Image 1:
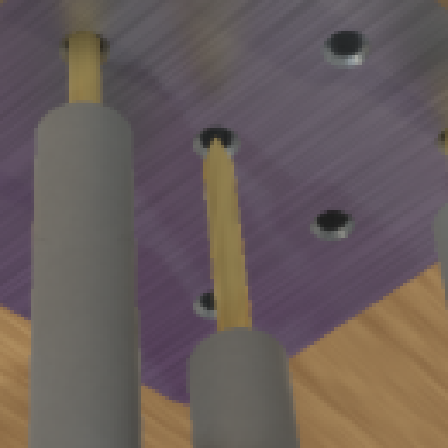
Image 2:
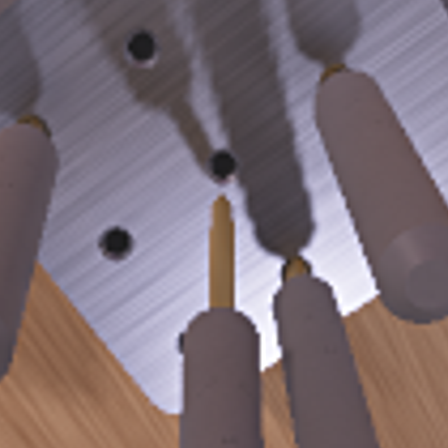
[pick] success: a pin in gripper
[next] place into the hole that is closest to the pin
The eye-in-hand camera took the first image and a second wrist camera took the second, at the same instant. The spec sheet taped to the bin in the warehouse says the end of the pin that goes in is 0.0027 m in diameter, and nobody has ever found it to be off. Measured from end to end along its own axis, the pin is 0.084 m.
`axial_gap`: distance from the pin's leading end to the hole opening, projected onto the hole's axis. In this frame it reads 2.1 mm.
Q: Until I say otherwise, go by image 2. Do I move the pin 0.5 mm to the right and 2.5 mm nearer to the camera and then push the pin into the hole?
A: No. Tilt the pin's tail end 3 degrees to the right and 9 degrees nearer to the camera, pivoting on its tip. Then make that move, and guide it straight in.
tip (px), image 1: (215, 139)
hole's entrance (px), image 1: (216, 143)
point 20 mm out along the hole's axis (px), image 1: (228, 307)
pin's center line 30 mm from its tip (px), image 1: (237, 356)
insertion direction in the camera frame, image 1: [-0.15, -0.74, 0.65]
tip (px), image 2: (222, 193)
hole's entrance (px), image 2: (223, 166)
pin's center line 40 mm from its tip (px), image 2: (221, 390)
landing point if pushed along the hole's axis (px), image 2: (221, 188)
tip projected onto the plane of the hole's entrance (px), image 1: (214, 123)
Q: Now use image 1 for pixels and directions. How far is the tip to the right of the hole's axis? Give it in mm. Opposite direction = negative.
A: -0.1
